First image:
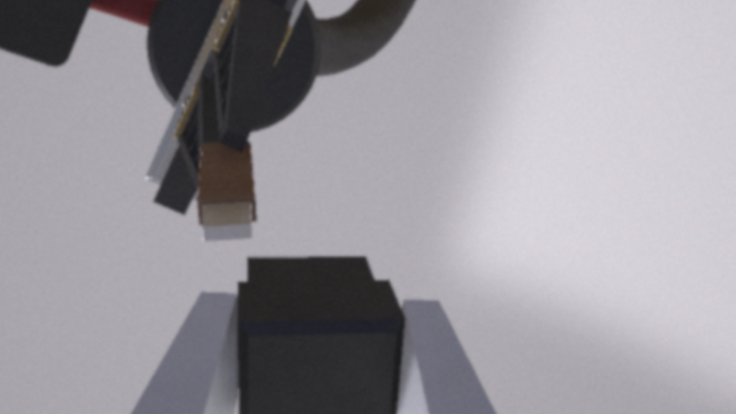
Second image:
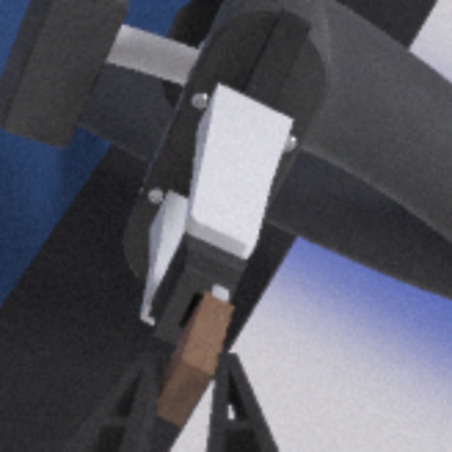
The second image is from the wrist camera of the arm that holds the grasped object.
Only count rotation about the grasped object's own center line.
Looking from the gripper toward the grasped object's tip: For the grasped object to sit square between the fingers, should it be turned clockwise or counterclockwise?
counterclockwise
